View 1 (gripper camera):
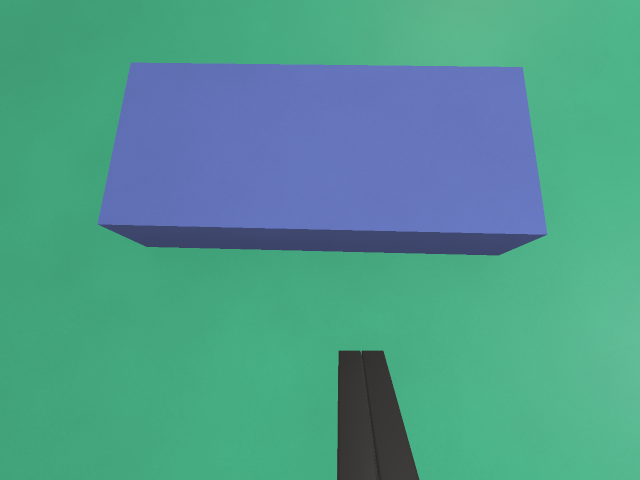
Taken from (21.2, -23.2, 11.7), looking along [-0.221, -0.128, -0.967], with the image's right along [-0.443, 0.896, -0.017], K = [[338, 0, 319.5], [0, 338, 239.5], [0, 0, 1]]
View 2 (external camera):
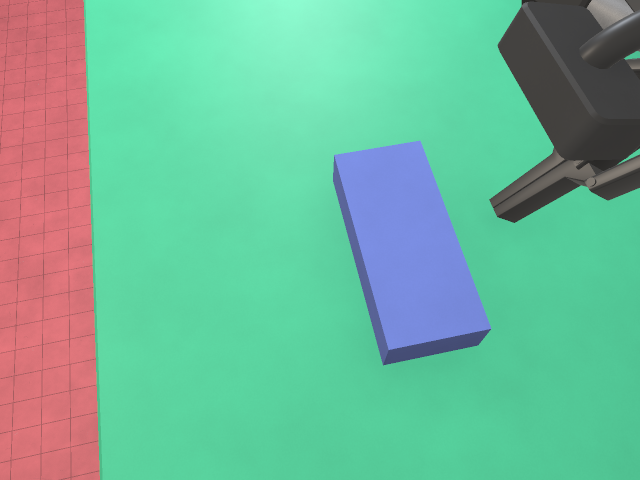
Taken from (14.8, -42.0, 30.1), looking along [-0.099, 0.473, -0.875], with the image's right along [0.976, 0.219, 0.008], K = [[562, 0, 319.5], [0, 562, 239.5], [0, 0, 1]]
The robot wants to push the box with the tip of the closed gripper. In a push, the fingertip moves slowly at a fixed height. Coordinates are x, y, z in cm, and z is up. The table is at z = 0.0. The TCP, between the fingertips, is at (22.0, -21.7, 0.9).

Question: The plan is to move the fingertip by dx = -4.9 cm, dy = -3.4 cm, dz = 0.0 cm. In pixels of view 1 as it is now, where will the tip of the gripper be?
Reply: (328, 193)

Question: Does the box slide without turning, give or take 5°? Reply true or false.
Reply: true

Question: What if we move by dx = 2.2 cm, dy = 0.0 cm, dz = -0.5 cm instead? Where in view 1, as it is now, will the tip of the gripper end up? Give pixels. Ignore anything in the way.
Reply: (327, 443)

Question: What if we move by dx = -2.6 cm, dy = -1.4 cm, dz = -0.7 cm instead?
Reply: (351, 279)

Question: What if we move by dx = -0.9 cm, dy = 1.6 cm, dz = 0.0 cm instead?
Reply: (422, 372)

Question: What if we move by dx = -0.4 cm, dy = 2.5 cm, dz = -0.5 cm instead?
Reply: (437, 402)
